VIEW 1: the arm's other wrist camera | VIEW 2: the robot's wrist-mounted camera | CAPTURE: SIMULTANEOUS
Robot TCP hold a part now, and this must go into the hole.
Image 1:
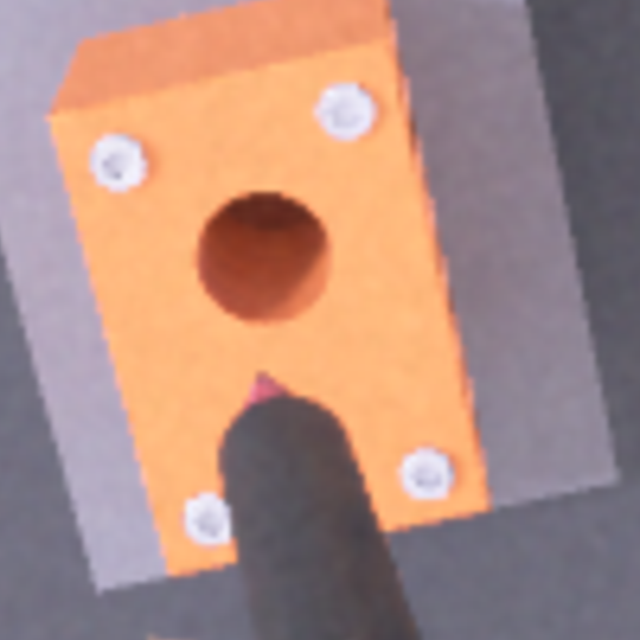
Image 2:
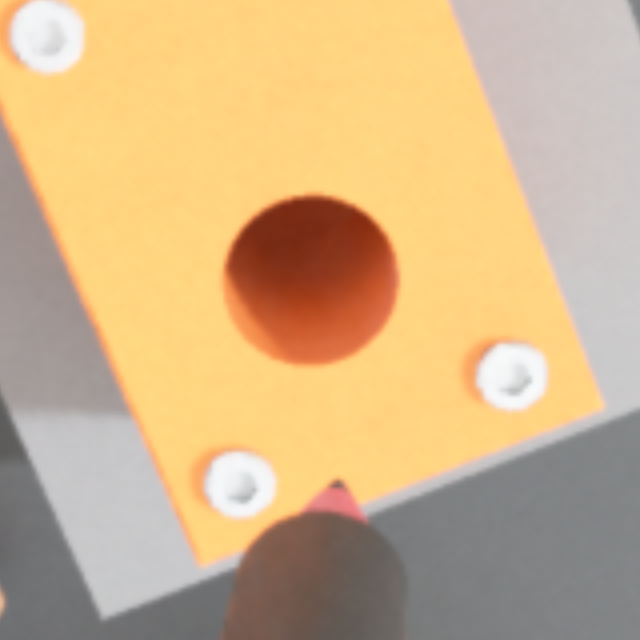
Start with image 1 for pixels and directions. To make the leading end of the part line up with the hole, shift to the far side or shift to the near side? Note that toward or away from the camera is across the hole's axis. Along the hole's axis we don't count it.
far side
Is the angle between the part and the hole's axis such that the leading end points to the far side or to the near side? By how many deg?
0°
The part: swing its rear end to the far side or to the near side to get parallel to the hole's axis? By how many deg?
0°
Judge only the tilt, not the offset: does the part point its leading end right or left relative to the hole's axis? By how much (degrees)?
left, 6°
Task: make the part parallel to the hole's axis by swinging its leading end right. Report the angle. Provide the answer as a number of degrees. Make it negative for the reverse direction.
6
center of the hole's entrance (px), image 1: (264, 258)
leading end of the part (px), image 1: (262, 378)
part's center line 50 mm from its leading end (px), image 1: (332, 625)
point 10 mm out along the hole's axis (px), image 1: (262, 287)
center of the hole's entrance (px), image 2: (310, 281)
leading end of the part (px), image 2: (338, 486)
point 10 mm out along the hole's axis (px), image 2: (317, 318)
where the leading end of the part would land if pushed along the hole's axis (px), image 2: (305, 302)
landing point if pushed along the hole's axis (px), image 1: (271, 243)
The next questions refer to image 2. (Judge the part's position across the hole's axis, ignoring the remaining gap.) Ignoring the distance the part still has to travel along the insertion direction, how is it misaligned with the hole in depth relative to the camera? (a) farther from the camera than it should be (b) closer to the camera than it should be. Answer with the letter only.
a
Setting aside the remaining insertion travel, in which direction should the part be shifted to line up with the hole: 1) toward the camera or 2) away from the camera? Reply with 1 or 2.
1
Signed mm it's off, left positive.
0.7 mm
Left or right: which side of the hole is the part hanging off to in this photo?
left
